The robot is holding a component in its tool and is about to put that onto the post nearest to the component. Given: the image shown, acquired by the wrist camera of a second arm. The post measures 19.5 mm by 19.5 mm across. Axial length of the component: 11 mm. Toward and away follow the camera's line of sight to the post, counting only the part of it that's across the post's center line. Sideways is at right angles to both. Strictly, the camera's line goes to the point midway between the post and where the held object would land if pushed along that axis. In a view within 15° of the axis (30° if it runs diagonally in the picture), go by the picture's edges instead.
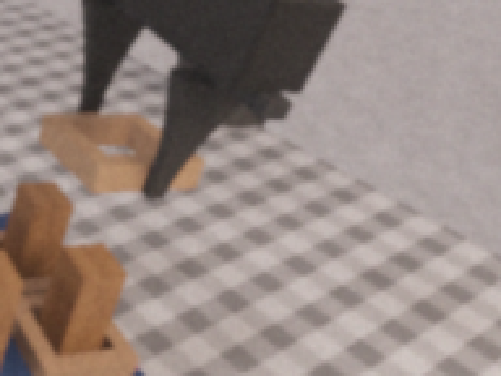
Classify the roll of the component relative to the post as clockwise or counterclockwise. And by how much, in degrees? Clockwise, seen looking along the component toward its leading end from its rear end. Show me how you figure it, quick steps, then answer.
Across its leading end, its midline runs from (62, 164) to (162, 161)
Matched to the post, that would run from (62, 164) to (162, 161)
So it's rolled about 0°
=> 0°

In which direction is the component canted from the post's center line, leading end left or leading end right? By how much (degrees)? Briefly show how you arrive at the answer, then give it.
Leading end at (114, 163)
10 mm back along its center line: (120, 138)
If it were straight, that would be at (121, 139)
The difference has a component of 2.0 px left
At about 2.87 px/mm, that's 2.0 / 2.87 = 0.7 mm
Its rear end leans asin(0.7 / 10) = 4° that way, so its leading end points right
=> 4° right

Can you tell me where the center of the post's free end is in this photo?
(94, 259)

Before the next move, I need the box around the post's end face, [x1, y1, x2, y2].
[62, 242, 128, 278]

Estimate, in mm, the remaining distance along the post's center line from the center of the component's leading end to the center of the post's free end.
44.4 mm

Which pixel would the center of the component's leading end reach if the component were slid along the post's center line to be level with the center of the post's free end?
(82, 258)
